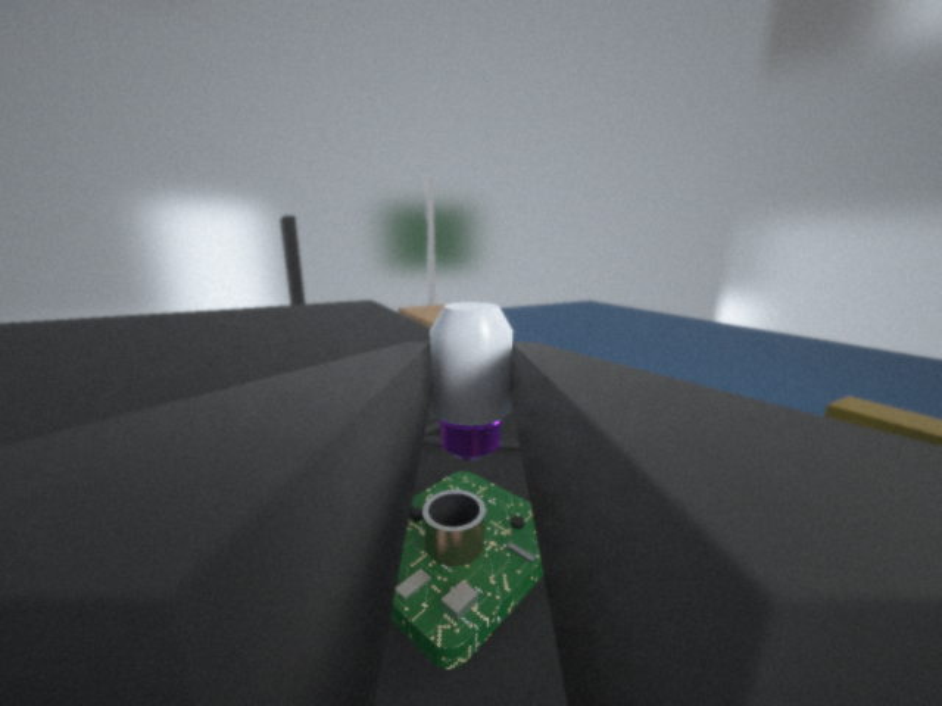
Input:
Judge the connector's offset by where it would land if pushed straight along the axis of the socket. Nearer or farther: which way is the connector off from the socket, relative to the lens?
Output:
Nearer
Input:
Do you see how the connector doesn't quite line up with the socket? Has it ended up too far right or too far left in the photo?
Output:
It's ended up too far right.
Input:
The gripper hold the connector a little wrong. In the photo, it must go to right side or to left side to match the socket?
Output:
Left side
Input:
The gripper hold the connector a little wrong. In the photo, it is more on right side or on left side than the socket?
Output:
Right side
